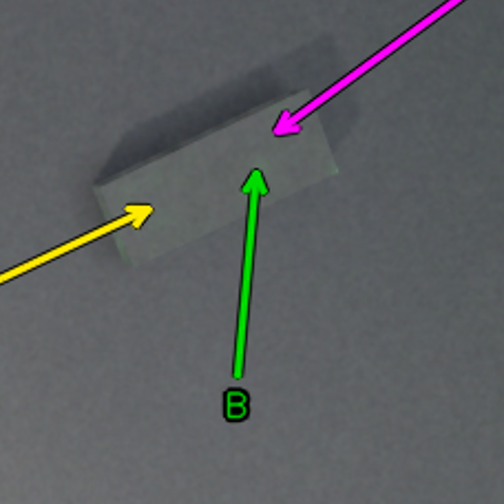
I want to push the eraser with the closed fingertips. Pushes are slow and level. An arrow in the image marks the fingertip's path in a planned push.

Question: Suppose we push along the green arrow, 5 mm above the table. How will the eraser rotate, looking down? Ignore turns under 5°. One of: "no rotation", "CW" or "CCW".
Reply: CCW
